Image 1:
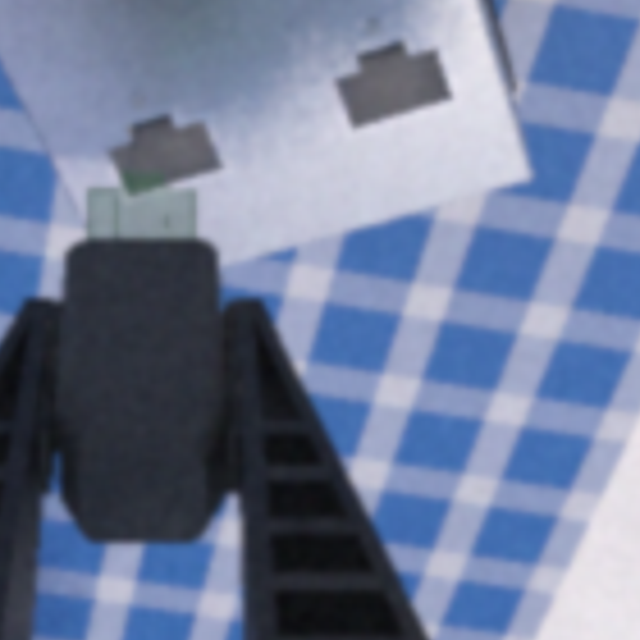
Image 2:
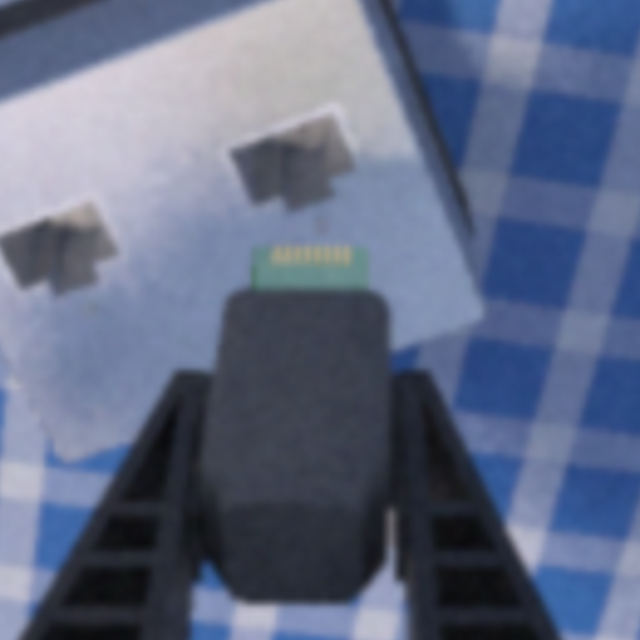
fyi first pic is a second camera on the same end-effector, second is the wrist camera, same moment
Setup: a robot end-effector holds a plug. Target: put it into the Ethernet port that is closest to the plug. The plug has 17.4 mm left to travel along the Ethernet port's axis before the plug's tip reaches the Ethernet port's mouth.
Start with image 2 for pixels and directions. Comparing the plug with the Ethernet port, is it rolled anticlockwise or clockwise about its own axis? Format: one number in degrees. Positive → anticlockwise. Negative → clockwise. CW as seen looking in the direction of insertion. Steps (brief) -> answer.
Across its tip, its midline runs from [255, 272] to [370, 273]
Matched to the Ethernet port, that would run from [260, 290] to [366, 255]
So it's rolled about 21° clockwise
=> -21
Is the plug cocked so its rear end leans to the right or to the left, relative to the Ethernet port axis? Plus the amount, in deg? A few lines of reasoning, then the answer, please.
Tip at [312, 273]
30 mm back along its center line: [301, 442]
If it were straight, that would be at [318, 436]
The difference has a component of 17.6 px to the left
At about 11.39 px/mm, that's 17.6 / 11.39 = 1.5 mm
Its rear end leans asin(1.5 / 30) = 3° that way, so its tip points to the right
=> left, 3°
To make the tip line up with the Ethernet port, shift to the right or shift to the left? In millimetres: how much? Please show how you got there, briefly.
Tip at [312, 273], Ethernet port at [292, 160]
Gap along the axis ≈ 17.4 mm
Pushed straight in, it lands at [310, 197]
Its miss has a component of 16.7 px to the right
Scale that way ≈ 9.19 px/mm
Offset = 16.7 / 9.19 = 1.8 mm
=> left, 1.8 mm
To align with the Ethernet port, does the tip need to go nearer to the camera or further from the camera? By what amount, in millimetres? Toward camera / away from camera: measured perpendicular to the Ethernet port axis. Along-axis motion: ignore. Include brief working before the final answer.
Image 2: tip at [312, 273], Ethernet port at [292, 160]
Image 1: tip at [142, 211], Ethernet port at [165, 158]
Let g be the gap along the axis, d the offset away from image 2's camera, and s the offset to the right in image 2
s ≈ 1.8 mm
In image 2 it looks 11.4 mm out along the axis: 0.42 g + 0.91 d - 0.01 s = 11.4
In image 1 it looks 5.9 mm out along the axis: 0.55 g - 0.83 d + 0.06 s = 5.9
Solving: g = 17.4 mm, d = 4.5 mm
=> nearer, 4.5 mm
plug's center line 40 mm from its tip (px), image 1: [142, 457]
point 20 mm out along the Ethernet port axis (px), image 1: [158, 259]
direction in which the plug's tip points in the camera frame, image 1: [-0.02, -0.61, 0.79]
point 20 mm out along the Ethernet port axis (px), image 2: [294, 245]
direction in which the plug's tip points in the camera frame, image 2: [0.02, -0.55, 0.83]
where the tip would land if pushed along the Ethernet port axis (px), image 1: [149, 126]
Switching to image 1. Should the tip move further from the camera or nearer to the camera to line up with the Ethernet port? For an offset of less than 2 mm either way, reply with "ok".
further
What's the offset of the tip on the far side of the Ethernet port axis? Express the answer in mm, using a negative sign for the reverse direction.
-4.3
